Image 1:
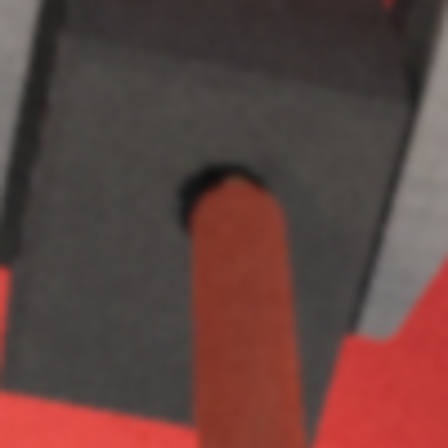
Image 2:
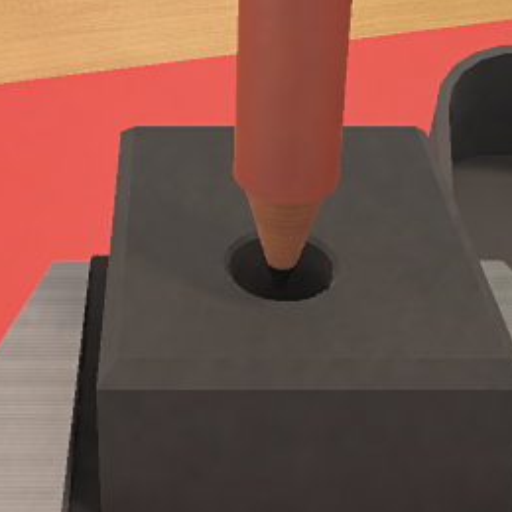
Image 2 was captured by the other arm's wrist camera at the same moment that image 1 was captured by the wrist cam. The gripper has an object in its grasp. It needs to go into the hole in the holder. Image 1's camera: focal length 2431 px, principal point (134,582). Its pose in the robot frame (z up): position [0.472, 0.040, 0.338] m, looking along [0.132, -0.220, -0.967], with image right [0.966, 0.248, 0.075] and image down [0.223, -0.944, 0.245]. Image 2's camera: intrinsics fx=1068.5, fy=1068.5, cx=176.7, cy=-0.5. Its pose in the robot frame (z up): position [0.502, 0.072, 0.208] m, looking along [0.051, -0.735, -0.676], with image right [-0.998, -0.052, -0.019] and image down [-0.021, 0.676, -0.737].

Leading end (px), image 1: (235,178)
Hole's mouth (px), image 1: (222,208)
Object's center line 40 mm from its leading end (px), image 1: (248,415)
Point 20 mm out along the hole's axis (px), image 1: (228,318)
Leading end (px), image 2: (280,286)
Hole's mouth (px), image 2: (281,263)
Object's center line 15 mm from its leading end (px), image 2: (289,102)
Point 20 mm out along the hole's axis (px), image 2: (293,16)
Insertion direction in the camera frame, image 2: [0.00, 0.92, 0.40]
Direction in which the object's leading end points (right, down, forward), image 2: [0.00, 0.92, 0.40]
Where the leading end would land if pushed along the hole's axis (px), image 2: (280,288)
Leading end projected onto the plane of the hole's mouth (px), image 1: (235,177)
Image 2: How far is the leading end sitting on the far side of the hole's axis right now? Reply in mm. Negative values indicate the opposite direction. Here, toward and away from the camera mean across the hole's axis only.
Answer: -2.9
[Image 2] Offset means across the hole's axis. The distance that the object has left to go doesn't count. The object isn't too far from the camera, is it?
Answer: No, it isn't.
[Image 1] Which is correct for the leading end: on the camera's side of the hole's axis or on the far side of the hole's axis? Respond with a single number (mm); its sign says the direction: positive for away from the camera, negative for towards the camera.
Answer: -2.7
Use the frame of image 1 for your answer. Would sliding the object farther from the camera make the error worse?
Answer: No
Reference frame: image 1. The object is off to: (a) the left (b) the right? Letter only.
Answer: b
